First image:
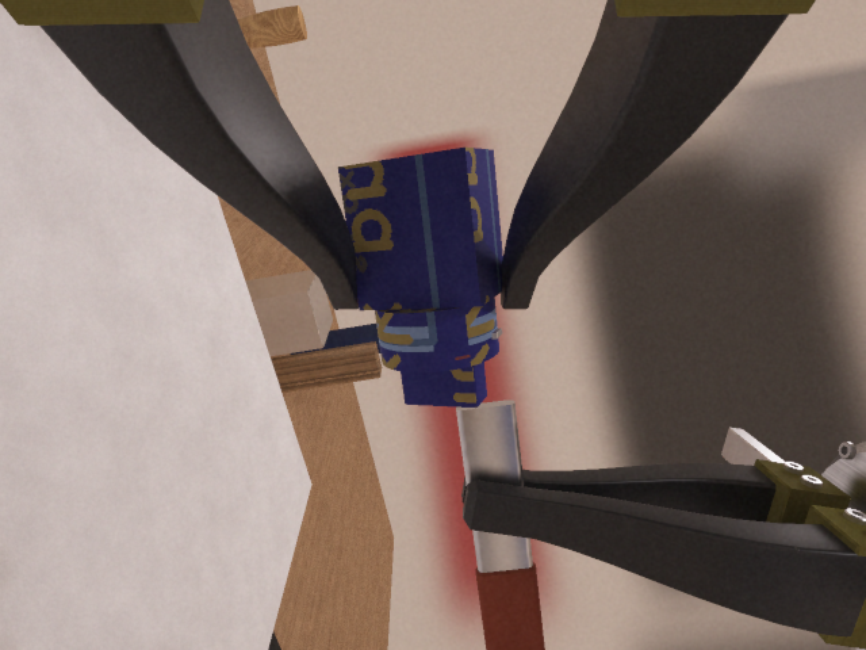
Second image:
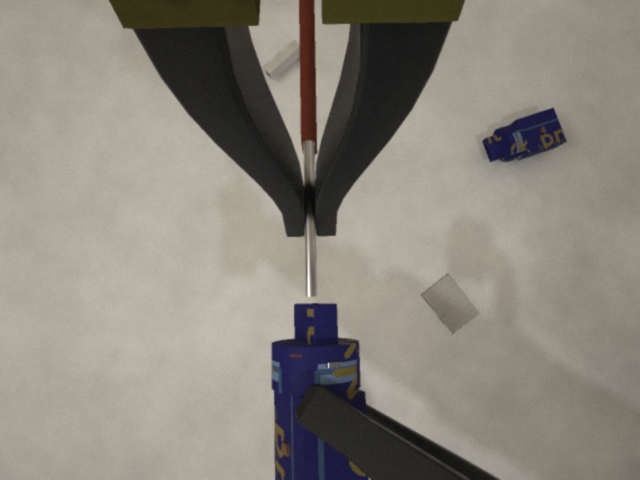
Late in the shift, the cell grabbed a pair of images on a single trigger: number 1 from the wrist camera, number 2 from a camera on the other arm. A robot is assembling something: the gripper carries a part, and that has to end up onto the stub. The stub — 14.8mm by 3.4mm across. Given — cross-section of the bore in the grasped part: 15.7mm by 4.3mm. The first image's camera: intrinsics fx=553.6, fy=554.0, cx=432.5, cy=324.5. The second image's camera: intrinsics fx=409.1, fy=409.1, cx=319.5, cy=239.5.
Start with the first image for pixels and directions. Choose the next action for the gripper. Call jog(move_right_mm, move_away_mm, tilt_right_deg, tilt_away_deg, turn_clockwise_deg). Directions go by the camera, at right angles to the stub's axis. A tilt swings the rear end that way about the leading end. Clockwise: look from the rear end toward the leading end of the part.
jog(9.6, 0.4, -1, 0, -22)

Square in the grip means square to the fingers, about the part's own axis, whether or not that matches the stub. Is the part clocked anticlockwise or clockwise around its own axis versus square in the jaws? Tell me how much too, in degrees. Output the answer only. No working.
22 deg clockwise
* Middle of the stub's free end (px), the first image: [485, 405]
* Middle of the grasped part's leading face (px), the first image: [446, 400]
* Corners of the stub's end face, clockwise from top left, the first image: [456, 406], [513, 399], [515, 404], [456, 411]
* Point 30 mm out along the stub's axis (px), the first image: [470, 287]
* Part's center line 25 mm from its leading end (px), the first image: [434, 302]
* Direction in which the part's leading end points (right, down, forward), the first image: [0.12, 0.97, 0.22]
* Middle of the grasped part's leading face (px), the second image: [314, 303]
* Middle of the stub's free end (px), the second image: [311, 296]
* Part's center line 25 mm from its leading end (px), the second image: [316, 383]
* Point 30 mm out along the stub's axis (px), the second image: [313, 398]
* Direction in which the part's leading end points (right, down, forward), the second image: [-0.02, -0.99, 0.14]
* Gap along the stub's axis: 3 mm
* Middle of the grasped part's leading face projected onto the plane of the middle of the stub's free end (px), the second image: [314, 295]
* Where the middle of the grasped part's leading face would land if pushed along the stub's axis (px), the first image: [447, 410]

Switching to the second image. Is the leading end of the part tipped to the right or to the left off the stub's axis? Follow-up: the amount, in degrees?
0 deg
